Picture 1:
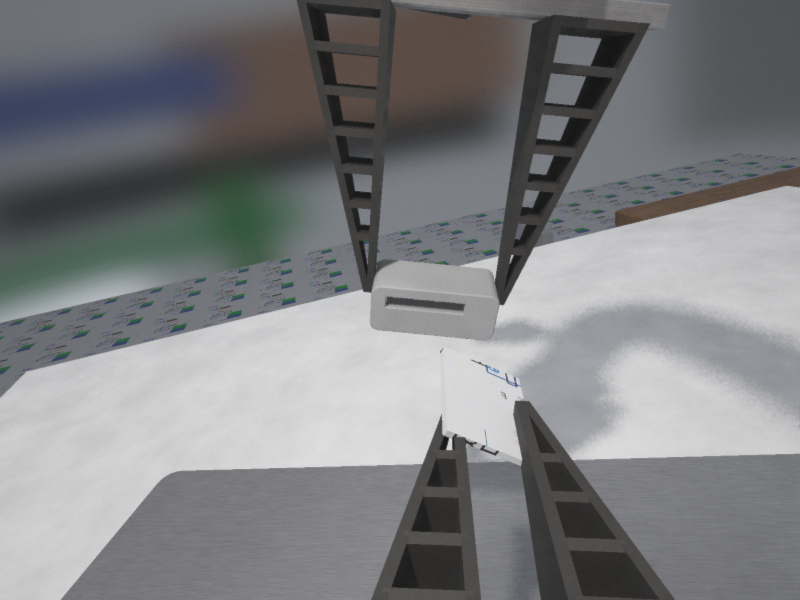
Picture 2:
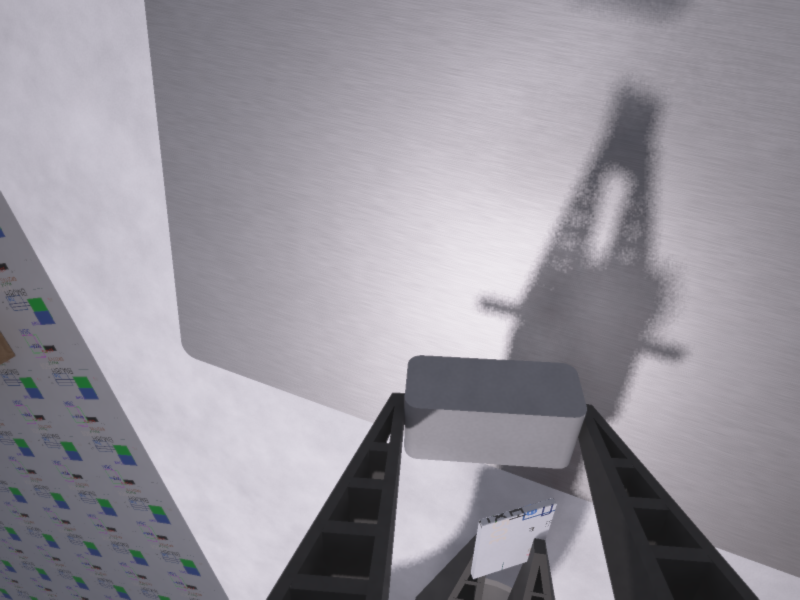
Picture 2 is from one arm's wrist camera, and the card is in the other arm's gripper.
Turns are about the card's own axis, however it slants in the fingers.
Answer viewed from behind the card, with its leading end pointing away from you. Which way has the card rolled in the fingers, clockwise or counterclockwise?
clockwise
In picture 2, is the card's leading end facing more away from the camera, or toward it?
toward
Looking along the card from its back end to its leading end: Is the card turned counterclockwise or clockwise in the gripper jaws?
clockwise
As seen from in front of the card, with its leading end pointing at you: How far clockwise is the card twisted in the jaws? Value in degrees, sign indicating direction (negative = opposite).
-27
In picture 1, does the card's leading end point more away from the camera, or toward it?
away
